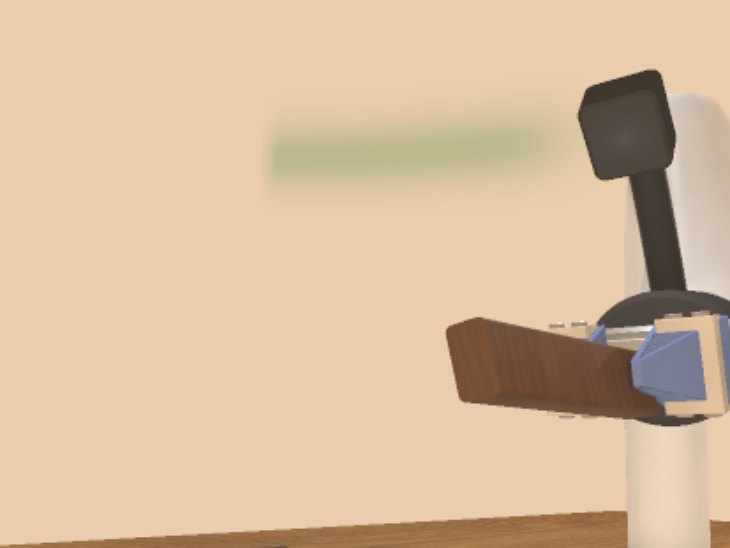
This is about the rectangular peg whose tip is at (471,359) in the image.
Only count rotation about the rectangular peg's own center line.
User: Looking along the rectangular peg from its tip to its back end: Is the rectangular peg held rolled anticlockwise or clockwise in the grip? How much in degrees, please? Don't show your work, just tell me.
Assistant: 10.4 deg anticlockwise
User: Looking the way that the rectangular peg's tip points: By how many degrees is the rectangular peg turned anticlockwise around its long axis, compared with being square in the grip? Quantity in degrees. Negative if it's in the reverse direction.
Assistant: -10.4
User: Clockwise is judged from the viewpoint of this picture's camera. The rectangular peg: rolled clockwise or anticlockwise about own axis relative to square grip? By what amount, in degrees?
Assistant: 10.4 deg anticlockwise
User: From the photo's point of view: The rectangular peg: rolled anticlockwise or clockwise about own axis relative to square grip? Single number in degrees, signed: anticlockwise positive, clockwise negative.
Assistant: 10.4
